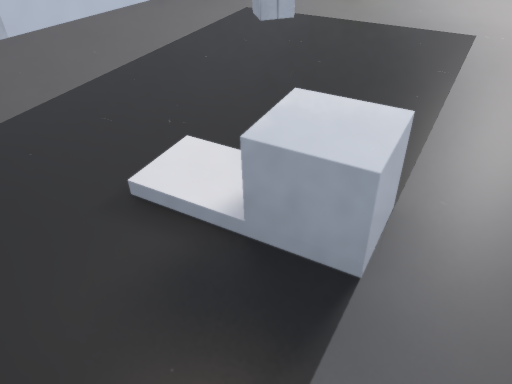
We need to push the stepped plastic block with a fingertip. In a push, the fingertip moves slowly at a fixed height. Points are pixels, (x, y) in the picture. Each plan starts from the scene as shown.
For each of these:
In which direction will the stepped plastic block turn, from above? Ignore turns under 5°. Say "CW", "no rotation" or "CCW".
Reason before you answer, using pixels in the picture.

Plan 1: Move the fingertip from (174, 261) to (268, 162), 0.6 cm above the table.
Center of mass: (302, 176)
Looking along the push, its line passes 3.4 cm left of the center of mass.
Pushing on the left turns it clockwise.
Answer: CW

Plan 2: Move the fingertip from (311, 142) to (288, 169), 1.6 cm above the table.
Center of mass: (302, 176)
Looking along the push, its line passes 1.4 cm right of the center of mass.
Pushing on the right turns it counterclockwise.
Answer: CCW

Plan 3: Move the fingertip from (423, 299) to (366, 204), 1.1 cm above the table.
Center of mass: (302, 176)
Looking along the push, its line passes 3.1 cm right of the center of mass.
Pushing on the right turns it counterclockwise.
Answer: CCW

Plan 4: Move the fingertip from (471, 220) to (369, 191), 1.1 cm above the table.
Center of mass: (302, 176)
Looking along the push, its line passes 2.1 cm right of the center of mass.
Pushing on the right turns it counterclockwise.
Answer: CCW

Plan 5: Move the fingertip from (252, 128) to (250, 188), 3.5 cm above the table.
Center of mass: (302, 176)
Looking along the push, its line passes 2.5 cm right of the center of mass.
Pushing on the right turns it counterclockwise.
Answer: CCW

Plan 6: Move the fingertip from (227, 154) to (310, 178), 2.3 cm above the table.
Center of mass: (302, 176)
Looking along the push, its line passes 0.2 cm left of the center of mass.
That leaves almost no lever to turn it.
Answer: no rotation
